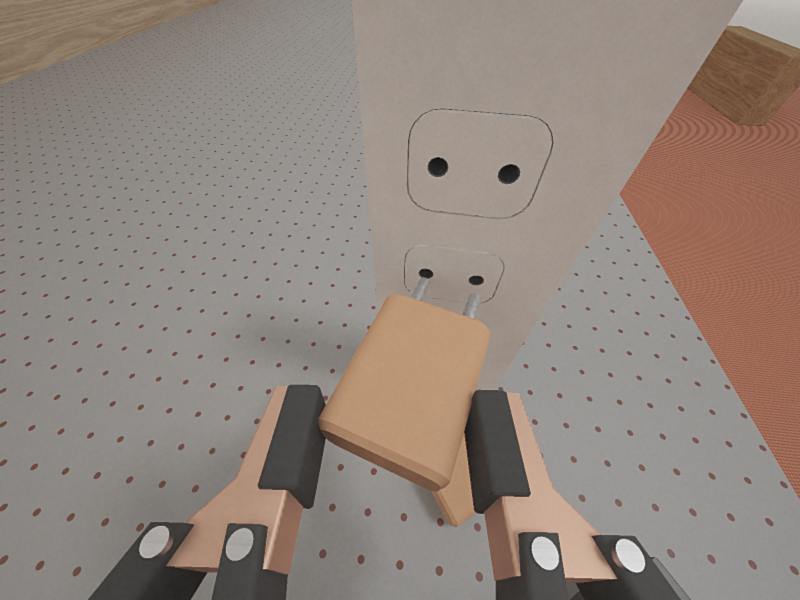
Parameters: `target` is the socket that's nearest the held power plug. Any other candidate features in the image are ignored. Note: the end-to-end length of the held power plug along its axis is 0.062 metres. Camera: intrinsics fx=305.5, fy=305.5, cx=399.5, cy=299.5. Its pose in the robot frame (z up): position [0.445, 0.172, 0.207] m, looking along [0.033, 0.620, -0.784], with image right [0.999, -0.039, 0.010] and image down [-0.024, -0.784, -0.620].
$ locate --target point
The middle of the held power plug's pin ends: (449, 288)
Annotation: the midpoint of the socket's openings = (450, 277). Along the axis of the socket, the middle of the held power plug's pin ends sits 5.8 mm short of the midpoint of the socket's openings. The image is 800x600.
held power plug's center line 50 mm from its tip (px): (396, 417)
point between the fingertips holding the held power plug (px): (396, 404)
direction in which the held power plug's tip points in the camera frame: [0.39, -0.73, 0.56]
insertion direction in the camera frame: [0.17, -0.77, 0.61]
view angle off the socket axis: 47 deg
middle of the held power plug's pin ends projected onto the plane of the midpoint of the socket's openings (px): (450, 277)
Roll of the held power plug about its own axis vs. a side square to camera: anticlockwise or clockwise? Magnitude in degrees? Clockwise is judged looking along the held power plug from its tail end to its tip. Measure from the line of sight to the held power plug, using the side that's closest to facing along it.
anticlockwise, 7 deg
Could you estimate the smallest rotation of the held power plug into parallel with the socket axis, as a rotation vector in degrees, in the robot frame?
[-1, 0, 13]
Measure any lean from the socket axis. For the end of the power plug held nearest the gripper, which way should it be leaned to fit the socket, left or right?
right
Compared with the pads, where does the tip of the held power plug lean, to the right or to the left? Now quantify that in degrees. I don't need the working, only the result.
right, 21 deg
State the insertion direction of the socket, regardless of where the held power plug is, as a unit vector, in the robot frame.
[0.21, 0.98, 0.00]
